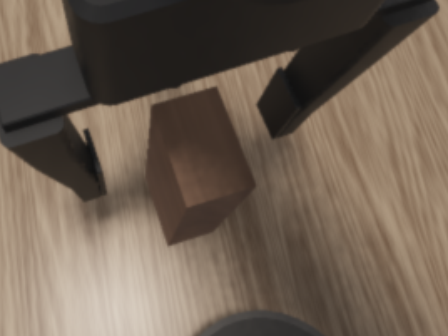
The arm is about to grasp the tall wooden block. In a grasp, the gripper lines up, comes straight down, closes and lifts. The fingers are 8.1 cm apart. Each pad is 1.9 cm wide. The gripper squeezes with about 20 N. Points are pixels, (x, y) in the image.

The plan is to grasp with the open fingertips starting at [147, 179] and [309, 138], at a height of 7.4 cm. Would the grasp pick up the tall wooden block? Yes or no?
Yes
